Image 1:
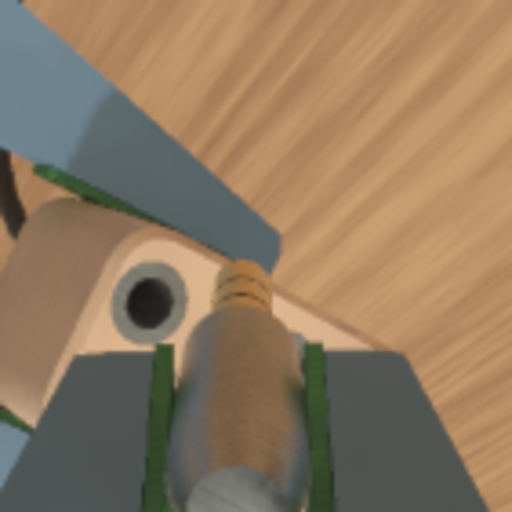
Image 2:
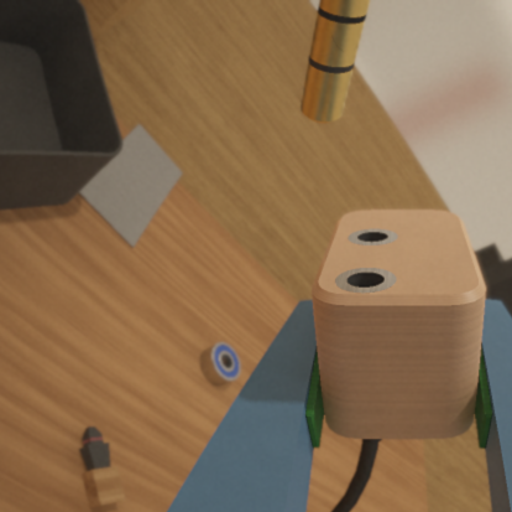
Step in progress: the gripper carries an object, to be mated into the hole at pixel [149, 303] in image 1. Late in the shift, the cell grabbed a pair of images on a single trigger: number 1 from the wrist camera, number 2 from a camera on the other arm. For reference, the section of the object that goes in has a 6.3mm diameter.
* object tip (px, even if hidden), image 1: (241, 286)
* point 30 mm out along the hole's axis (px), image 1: (267, 355)
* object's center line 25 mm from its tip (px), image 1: (240, 347)
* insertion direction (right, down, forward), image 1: [-0.50, -0.29, 0.82]
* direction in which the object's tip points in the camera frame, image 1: [-0.01, -0.34, 0.94]
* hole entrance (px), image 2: (365, 279)
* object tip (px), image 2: (320, 115)
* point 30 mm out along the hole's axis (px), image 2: (360, 110)
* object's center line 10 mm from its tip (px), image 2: (332, 56)
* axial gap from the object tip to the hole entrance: 0.0301 m
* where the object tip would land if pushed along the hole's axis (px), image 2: (330, 297)
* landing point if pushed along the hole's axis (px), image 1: (124, 243)

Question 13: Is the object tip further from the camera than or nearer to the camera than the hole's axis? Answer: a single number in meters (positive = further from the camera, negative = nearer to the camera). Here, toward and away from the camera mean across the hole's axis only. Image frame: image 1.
-0.0066

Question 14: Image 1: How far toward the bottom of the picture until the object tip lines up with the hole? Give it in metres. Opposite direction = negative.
0.0059

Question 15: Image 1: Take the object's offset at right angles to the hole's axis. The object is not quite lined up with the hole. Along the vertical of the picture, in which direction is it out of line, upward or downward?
Upward

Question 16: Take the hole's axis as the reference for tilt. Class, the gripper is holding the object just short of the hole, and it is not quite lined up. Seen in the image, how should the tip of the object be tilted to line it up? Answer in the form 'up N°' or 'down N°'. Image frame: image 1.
down 13°

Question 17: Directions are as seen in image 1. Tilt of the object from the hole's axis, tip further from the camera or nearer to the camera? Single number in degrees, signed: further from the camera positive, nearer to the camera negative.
27

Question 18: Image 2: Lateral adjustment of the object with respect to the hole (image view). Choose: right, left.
Right

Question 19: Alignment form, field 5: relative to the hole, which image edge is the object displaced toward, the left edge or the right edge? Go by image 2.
Left edge
